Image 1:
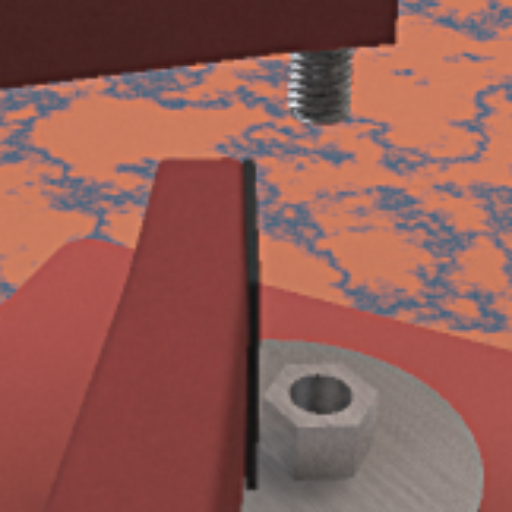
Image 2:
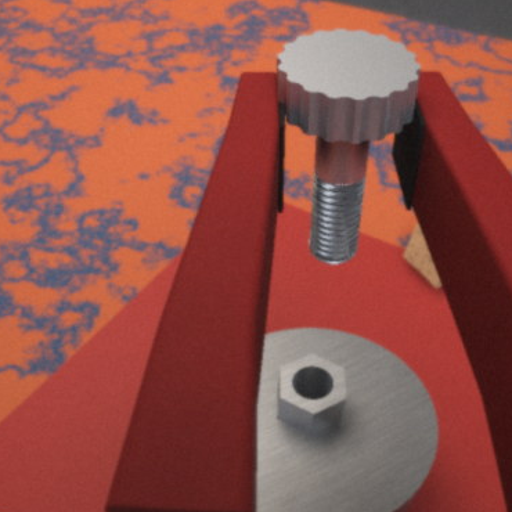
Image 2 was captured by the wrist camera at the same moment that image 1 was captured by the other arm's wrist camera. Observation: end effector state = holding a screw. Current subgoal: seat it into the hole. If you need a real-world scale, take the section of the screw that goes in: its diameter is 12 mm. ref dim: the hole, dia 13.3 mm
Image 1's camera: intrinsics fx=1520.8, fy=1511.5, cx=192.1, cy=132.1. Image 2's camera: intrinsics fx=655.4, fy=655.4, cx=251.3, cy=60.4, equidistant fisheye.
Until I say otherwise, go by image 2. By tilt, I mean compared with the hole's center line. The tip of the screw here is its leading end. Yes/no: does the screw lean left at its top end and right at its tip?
yes
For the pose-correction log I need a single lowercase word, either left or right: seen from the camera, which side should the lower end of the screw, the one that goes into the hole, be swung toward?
left
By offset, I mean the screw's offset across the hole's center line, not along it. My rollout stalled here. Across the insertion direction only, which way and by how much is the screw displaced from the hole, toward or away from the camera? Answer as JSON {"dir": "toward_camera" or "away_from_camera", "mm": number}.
{"dir": "toward_camera", "mm": 4.1}
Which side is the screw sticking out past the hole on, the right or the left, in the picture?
left
